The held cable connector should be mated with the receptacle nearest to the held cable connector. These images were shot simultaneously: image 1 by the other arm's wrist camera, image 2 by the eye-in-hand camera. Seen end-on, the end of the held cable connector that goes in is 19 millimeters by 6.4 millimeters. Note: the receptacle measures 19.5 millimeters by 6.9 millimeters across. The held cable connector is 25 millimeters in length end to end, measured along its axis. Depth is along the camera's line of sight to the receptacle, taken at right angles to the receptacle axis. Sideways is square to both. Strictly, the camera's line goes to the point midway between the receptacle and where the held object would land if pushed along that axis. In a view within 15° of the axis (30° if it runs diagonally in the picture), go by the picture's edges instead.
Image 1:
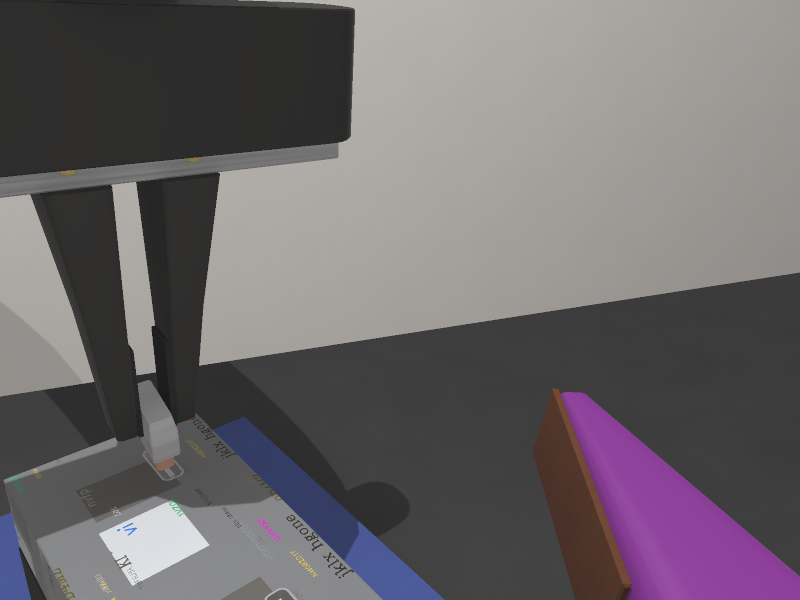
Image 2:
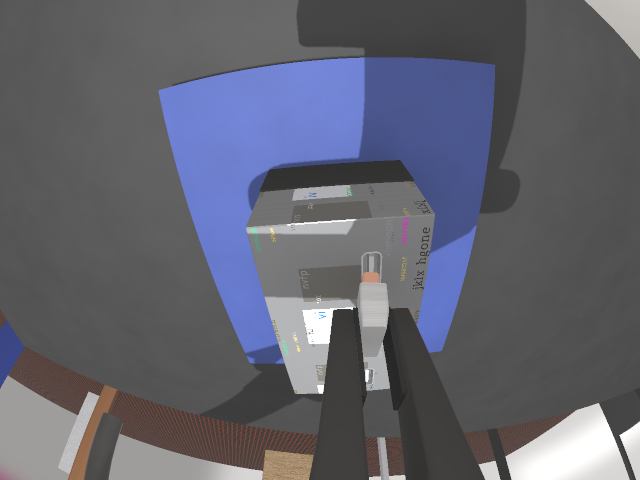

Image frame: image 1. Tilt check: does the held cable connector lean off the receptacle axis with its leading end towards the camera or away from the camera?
Away

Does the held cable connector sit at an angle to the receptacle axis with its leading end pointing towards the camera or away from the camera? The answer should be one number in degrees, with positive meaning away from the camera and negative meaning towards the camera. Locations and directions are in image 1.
8.1

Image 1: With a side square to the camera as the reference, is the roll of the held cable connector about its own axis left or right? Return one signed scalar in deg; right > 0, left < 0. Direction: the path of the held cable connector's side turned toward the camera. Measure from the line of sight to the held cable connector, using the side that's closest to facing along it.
13.9

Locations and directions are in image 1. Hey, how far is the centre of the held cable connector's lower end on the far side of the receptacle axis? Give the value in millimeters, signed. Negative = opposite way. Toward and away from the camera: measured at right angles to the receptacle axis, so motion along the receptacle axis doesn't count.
-2.4

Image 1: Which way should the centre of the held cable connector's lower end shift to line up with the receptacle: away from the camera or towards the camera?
Away

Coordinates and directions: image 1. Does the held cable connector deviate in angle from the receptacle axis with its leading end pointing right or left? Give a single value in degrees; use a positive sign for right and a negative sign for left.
1.6

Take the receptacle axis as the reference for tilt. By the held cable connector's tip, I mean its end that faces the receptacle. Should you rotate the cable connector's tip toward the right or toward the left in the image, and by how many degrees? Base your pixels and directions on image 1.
Toward the left, 1.6°

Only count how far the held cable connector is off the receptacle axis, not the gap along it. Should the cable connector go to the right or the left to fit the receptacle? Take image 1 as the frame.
It should go to the right.

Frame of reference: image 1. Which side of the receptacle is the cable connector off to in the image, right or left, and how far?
Left, 1.4 mm

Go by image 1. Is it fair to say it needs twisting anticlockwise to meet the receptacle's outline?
Yes

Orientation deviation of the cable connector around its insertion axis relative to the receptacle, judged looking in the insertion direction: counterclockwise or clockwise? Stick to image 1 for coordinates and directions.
clockwise

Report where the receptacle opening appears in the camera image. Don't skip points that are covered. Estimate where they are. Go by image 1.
[162, 462]

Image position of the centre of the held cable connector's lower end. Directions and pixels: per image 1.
[157, 451]

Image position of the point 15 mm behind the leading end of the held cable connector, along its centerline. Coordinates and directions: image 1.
[152, 421]

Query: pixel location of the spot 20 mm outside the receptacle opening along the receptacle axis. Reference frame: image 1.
[157, 418]

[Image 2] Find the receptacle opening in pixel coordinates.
[371, 272]

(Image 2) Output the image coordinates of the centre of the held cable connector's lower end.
[368, 288]

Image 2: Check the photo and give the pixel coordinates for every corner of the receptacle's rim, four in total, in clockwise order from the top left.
[363, 253], [380, 252], [379, 289], [363, 290]

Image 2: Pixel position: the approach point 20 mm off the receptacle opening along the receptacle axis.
[378, 307]

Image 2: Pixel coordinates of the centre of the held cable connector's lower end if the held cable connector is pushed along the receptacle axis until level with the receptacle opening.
[366, 275]

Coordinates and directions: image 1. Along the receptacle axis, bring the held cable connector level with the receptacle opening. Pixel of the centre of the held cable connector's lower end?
[159, 467]
